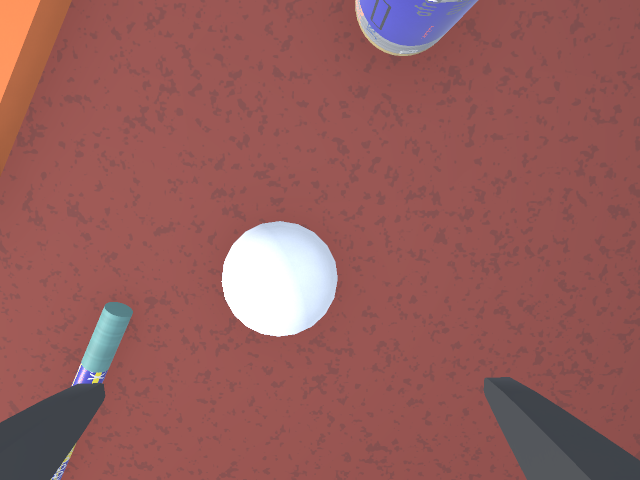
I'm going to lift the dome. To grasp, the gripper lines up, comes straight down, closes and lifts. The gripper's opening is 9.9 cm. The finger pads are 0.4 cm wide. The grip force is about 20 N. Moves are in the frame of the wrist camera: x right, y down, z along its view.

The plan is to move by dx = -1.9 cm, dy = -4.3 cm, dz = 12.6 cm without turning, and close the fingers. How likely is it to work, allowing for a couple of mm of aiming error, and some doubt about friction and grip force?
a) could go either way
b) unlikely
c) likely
b

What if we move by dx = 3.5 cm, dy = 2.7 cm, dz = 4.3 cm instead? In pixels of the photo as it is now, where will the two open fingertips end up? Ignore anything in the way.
(260, 420) and (534, 417)

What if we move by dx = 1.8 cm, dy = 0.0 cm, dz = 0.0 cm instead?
(172, 391) and (553, 385)

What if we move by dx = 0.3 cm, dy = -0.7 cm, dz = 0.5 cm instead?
(123, 359) and (486, 353)

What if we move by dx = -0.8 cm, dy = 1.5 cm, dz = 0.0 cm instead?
(73, 448) and (452, 443)
